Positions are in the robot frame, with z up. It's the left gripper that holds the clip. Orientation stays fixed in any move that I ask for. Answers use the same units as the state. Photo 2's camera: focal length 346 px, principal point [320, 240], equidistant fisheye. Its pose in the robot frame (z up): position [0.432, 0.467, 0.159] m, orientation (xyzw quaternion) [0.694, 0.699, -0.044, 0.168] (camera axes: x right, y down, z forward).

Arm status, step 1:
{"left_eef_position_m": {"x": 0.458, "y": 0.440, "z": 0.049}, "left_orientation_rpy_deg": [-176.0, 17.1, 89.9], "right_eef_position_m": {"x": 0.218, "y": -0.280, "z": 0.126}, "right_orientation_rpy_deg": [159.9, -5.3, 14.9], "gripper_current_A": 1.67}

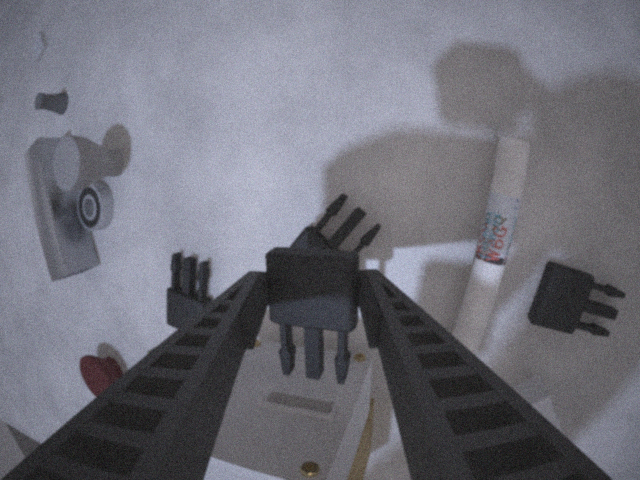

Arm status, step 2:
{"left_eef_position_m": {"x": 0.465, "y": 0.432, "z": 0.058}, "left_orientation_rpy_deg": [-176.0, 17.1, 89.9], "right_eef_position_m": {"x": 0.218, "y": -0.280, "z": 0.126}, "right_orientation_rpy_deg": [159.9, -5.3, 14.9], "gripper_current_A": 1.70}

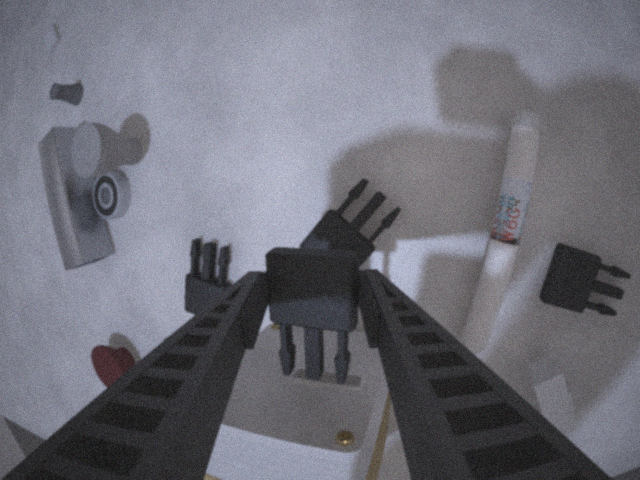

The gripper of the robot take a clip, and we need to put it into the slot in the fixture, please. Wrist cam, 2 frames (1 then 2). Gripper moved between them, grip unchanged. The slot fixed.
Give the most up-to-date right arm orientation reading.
[159.9, -5.3, 14.9]
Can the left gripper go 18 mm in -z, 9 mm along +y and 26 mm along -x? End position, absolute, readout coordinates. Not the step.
{"x": 0.439, "y": 0.441, "z": 0.040}
